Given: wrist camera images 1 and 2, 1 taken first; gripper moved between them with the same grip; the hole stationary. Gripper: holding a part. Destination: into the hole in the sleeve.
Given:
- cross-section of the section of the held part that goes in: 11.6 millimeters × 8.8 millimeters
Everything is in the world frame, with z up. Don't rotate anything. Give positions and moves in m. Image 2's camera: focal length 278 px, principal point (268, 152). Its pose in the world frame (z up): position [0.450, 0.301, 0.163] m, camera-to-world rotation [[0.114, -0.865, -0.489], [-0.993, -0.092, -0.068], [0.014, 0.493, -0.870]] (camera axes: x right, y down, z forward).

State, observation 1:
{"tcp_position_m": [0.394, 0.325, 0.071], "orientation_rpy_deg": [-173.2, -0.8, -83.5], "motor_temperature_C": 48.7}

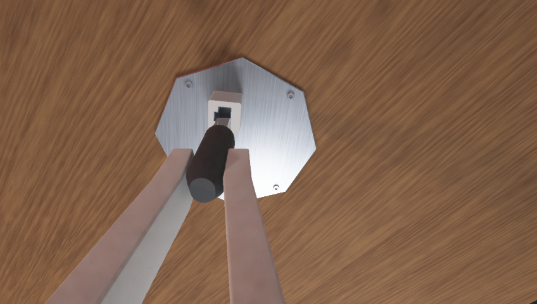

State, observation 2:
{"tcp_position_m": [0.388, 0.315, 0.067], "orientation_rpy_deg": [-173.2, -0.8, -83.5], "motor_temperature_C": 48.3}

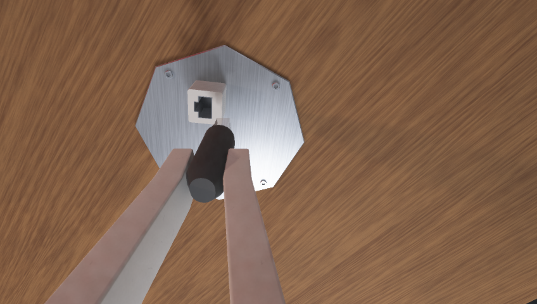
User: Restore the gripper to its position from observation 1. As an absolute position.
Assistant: [0.394, 0.325, 0.071]
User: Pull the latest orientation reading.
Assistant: [-173.2, -0.8, -83.5]
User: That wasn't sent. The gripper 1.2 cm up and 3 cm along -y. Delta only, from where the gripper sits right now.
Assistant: [0.000, -0.030, 0.012]
